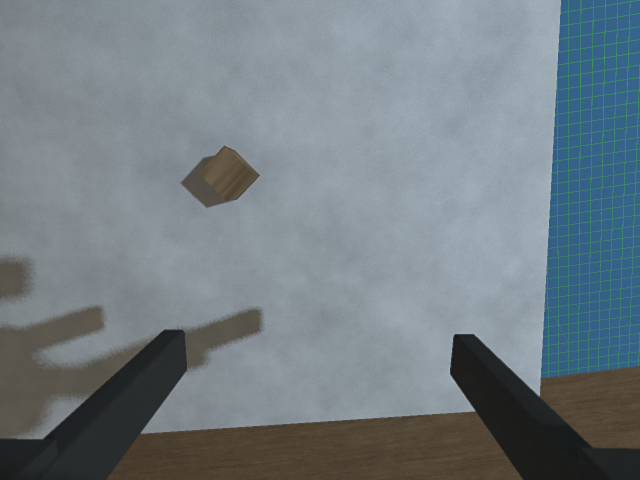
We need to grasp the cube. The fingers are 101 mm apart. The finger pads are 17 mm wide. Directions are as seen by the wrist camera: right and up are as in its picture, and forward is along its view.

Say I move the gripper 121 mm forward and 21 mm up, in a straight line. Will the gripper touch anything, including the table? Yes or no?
Yes

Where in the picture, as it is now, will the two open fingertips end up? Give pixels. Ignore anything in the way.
[256, 266] and [383, 268]

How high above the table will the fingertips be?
-6 mm
